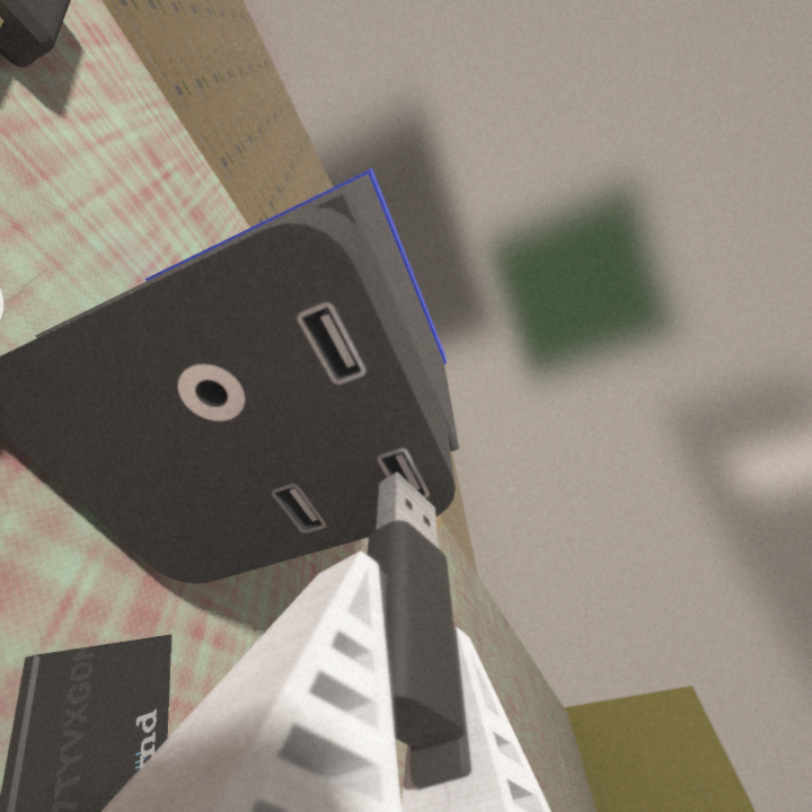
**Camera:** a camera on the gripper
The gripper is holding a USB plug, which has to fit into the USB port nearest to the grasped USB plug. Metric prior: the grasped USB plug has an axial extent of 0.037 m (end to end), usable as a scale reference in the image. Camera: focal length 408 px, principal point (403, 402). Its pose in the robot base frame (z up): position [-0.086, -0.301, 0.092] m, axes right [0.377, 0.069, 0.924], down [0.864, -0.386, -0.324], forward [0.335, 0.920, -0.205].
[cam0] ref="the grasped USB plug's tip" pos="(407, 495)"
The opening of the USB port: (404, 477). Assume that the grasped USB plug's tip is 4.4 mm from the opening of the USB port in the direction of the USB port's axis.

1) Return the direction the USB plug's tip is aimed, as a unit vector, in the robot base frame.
[-0.18, 0.98, 0.00]

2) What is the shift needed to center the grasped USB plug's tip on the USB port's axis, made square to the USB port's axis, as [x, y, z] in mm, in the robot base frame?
[-0.9, -0.1, -0.4]

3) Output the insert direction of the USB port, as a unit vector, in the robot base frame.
[-0.16, 0.99, 0.00]

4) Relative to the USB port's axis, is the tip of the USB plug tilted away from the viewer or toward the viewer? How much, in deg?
Toward, 1 degree

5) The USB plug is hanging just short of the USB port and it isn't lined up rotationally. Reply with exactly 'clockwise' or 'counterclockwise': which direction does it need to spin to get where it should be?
clockwise
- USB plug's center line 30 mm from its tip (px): (409, 662)
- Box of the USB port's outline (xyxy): [380, 450, 426, 501]
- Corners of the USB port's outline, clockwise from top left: (380, 458), (403, 450), (426, 494), (404, 501)
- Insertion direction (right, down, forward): [0.01, -0.52, 0.85]
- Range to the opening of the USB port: 8.3 cm
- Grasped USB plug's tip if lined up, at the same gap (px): (404, 492)
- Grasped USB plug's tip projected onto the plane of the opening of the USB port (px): (407, 479)
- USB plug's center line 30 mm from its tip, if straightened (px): (408, 660)
